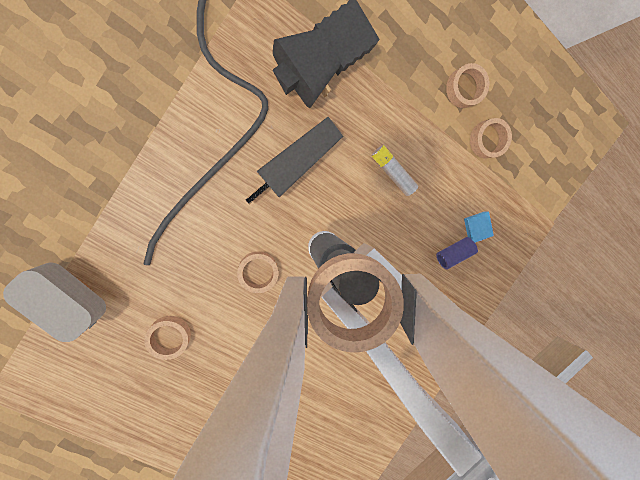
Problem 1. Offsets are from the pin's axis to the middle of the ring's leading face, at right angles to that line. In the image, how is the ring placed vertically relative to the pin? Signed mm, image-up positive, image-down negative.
-4.0 mm
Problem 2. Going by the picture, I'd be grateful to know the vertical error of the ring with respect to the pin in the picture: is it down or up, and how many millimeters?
Down, 4.0 mm
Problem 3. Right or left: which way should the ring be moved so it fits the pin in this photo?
right
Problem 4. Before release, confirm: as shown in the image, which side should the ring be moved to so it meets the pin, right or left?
Right
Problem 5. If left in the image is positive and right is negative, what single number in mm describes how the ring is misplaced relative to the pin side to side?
+3.6 mm
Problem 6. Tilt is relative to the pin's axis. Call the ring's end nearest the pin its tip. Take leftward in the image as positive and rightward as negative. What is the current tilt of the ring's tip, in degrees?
-6°
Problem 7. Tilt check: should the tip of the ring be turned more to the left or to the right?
left
